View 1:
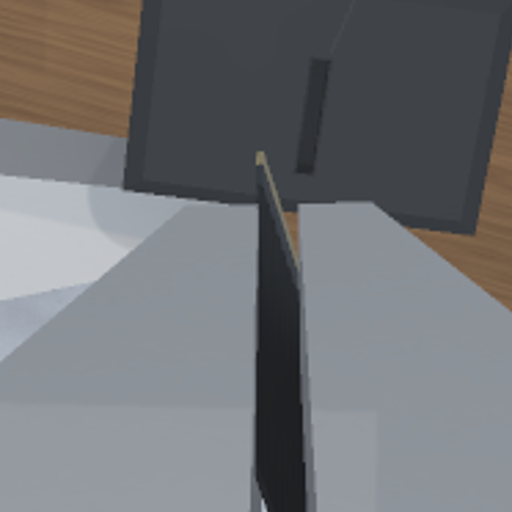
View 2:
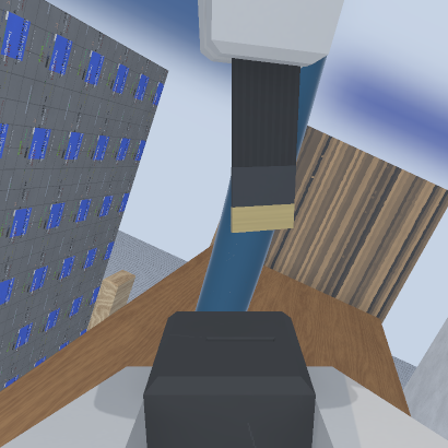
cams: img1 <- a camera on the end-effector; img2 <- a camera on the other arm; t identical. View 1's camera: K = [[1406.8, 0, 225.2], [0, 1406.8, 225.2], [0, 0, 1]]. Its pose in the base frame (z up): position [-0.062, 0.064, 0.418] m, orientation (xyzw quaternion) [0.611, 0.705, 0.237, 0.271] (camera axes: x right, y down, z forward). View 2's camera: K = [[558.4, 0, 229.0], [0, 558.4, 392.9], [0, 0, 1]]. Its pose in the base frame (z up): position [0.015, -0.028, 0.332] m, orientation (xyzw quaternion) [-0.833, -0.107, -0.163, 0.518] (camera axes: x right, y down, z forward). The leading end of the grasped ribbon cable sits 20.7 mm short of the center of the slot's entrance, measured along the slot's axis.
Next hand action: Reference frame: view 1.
Roll the grasped ribbon cable 25° clockwise, as seen from its tail end. Move the grasped ribbon cable 3.9 mm right and 2.8 mm closer to the camera. Then guide it straight in.
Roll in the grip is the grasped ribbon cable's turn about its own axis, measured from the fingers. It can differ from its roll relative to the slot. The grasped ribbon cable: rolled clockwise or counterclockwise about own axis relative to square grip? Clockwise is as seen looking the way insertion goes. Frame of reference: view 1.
counterclockwise
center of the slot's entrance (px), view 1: (312, 118)
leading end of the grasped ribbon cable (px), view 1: (278, 207)
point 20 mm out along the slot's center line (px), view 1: (317, 174)
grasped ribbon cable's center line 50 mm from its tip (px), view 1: (282, 472)
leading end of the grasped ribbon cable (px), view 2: (262, 230)
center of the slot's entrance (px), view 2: (240, 339)
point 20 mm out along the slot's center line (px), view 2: (241, 231)
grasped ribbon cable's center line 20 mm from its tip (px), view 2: (266, 96)
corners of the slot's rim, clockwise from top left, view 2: (207, 337), (273, 337), (274, 340), (207, 340)
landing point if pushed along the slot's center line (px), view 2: (260, 345)
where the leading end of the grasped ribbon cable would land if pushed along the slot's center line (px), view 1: (277, 145)
